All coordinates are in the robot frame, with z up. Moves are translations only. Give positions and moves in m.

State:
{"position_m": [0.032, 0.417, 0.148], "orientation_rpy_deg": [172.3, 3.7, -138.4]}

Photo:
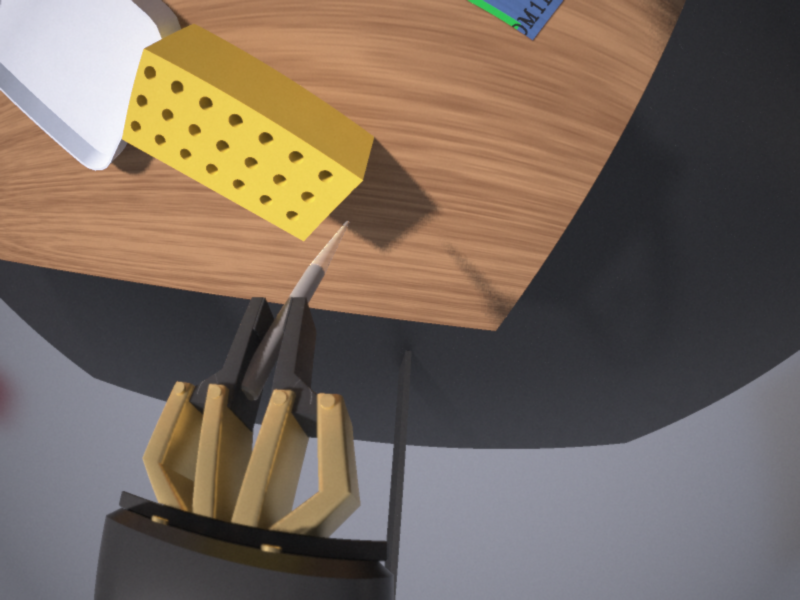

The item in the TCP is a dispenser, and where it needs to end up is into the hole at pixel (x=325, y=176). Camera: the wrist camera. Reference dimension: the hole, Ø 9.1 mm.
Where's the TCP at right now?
[0.032, 0.417, 0.148]
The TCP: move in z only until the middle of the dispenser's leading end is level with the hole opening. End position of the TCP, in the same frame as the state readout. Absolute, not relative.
[0.032, 0.417, 0.132]
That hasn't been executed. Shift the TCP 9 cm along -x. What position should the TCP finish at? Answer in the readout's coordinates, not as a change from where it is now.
[-0.058, 0.417, 0.148]
